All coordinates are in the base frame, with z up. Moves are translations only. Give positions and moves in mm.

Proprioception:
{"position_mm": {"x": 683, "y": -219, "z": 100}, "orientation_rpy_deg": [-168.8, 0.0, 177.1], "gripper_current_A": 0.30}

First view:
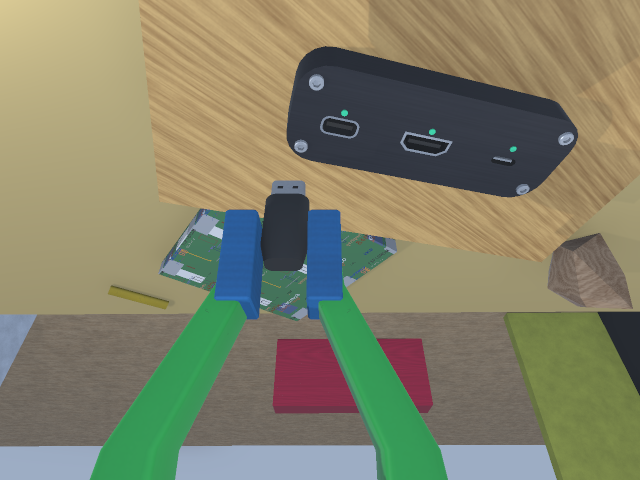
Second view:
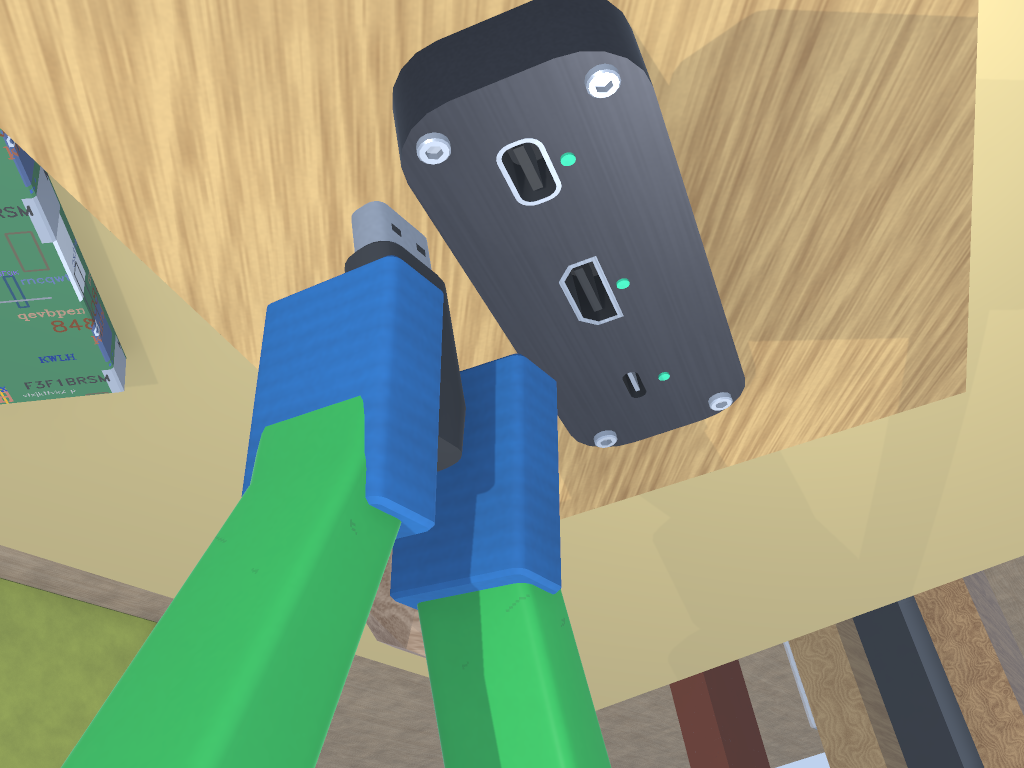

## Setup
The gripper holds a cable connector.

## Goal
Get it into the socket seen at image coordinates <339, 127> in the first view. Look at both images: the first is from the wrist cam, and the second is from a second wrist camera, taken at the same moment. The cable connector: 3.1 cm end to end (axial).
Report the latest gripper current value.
0.30 A
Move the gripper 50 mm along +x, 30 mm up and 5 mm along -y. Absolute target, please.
{"x": 733, "y": -224, "z": 130}
